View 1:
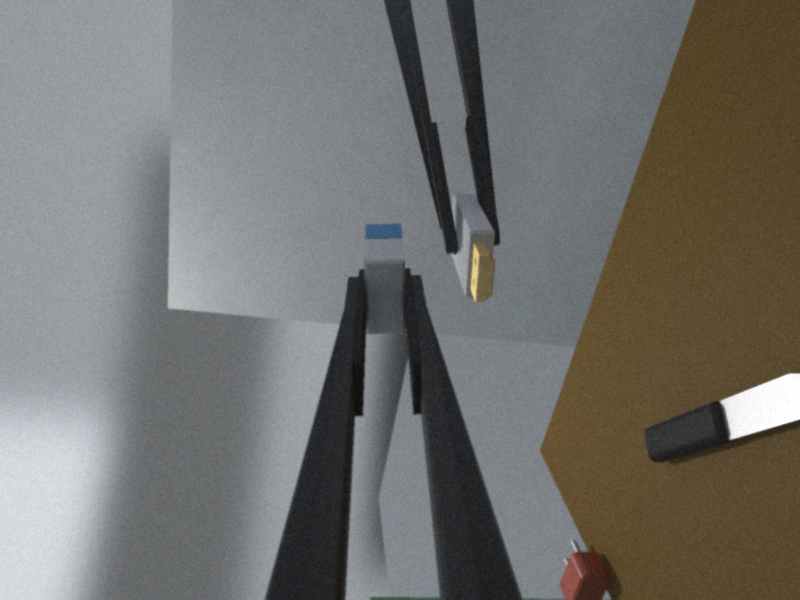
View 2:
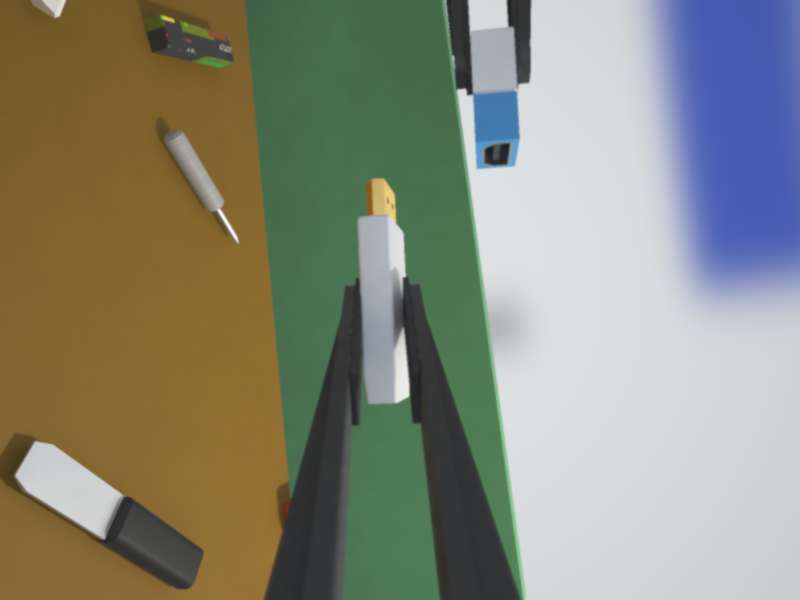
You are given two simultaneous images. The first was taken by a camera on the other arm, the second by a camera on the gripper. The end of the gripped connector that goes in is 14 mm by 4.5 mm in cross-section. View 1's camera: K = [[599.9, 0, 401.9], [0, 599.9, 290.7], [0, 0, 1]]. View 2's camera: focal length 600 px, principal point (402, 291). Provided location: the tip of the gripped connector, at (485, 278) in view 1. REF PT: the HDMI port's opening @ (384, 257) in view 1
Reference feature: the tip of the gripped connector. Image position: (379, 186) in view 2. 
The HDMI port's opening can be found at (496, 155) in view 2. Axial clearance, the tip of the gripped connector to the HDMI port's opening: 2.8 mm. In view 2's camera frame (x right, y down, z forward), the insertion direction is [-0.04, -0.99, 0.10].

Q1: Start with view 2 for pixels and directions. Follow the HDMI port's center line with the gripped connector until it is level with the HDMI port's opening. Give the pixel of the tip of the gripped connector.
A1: (379, 174)

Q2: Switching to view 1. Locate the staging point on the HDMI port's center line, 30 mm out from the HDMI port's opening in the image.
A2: (383, 219)

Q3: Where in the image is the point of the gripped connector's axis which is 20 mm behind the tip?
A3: (473, 251)

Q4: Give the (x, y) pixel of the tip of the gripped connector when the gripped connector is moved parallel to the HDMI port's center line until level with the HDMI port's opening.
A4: (487, 283)

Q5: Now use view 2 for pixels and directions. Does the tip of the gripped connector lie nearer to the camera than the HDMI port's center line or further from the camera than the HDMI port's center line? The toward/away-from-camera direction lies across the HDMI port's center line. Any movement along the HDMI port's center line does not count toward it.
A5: Further

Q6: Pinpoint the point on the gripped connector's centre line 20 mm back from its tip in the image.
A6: (383, 271)

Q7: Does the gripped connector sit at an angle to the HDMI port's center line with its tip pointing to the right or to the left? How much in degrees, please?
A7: 1° left

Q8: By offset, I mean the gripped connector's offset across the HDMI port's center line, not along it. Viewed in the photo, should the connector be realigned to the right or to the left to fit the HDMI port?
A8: Right

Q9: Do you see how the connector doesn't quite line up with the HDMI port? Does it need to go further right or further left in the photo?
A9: It needs to go further right.

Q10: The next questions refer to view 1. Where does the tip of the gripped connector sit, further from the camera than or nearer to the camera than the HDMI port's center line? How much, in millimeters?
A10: 13 mm further

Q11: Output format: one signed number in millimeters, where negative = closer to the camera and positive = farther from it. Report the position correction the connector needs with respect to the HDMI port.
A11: -13
